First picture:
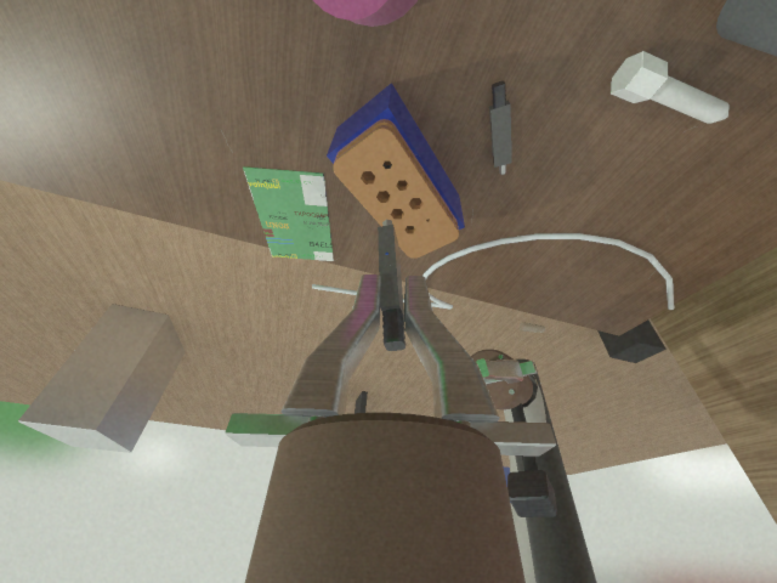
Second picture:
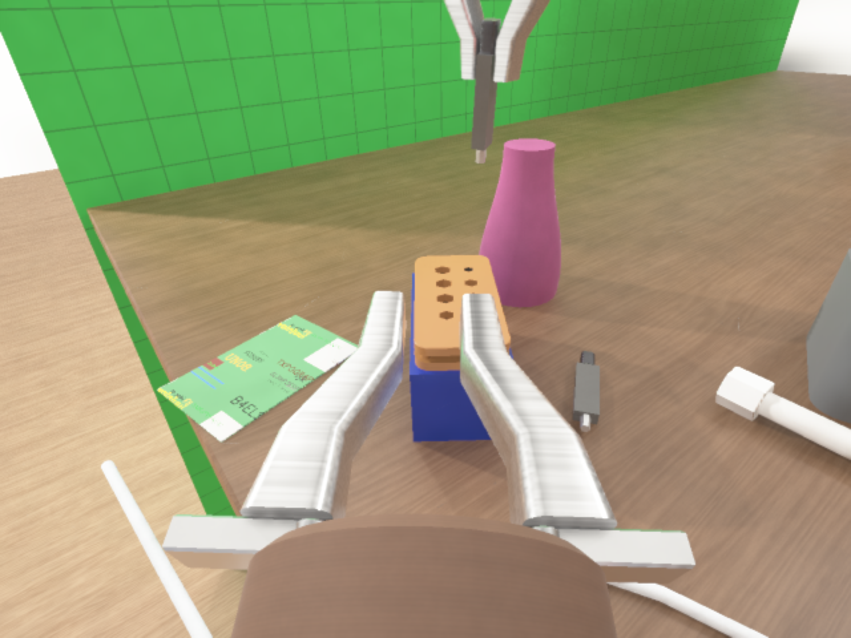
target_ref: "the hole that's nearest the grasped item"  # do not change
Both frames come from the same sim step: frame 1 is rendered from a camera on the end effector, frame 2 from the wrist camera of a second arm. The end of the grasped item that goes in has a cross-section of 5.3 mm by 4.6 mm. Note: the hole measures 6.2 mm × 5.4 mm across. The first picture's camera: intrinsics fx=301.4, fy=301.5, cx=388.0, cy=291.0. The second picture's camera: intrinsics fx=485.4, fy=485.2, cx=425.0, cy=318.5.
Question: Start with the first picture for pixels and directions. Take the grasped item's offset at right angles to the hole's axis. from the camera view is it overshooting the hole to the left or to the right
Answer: to the right
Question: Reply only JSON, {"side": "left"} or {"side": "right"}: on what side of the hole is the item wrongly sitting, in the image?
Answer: {"side": "right"}
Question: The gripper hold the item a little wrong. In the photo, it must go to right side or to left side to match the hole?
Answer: Left side
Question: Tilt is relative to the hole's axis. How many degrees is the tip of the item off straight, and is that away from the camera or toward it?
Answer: 4°, toward the camera
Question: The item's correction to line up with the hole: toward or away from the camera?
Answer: Away
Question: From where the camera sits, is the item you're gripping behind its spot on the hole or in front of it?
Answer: In front
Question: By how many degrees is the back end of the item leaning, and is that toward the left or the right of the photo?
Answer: 6°, toward the right.
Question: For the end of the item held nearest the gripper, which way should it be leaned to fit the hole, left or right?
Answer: left
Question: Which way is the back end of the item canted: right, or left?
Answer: It's canted right.
